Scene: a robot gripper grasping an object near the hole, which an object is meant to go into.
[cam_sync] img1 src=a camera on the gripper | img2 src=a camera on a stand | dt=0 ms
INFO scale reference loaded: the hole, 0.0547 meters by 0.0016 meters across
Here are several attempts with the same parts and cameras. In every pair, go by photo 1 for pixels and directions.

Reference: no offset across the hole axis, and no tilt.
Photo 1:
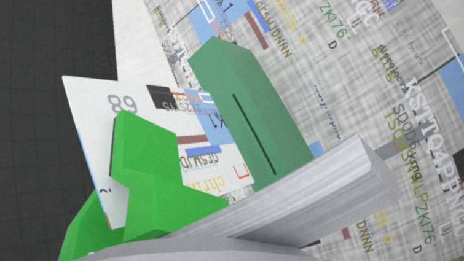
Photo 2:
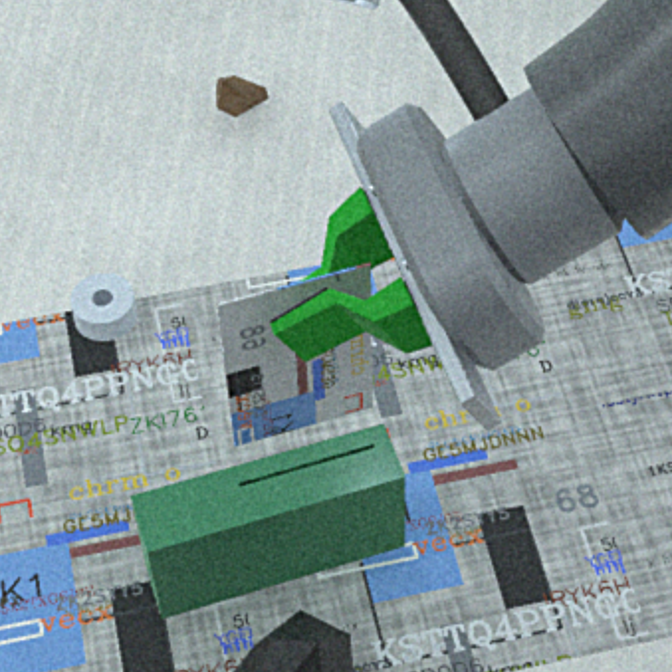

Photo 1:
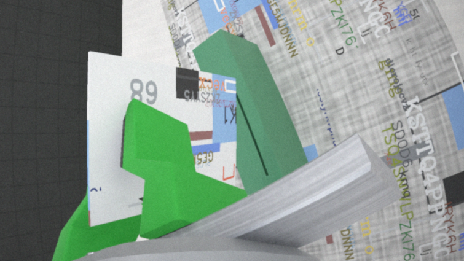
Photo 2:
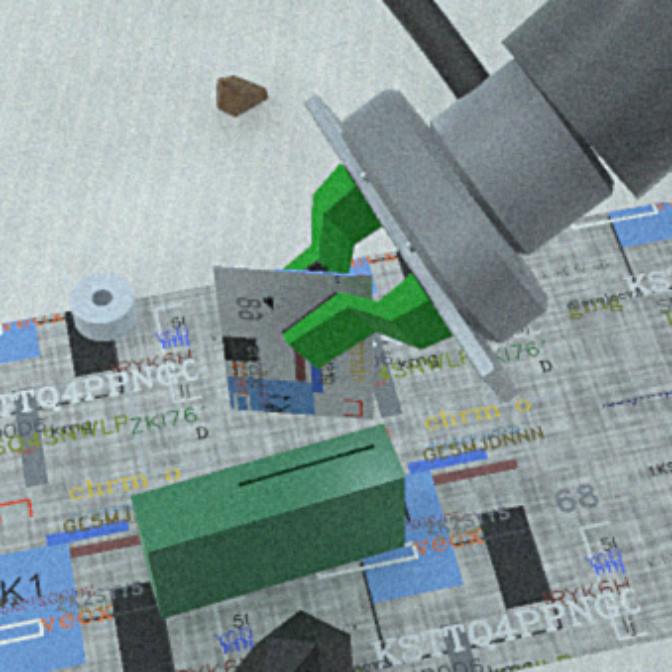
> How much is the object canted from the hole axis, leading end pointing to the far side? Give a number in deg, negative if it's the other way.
0
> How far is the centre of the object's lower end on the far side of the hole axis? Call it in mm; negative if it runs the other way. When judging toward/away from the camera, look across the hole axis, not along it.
-5.4
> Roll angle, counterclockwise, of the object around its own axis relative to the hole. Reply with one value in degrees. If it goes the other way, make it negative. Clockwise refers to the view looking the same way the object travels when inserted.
-24
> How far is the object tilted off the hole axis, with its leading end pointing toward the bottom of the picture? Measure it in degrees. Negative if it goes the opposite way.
0
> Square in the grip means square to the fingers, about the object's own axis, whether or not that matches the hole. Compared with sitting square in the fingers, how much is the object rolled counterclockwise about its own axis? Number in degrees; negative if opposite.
-32
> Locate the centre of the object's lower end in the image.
(235, 131)
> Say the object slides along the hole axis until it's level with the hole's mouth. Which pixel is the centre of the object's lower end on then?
(258, 129)
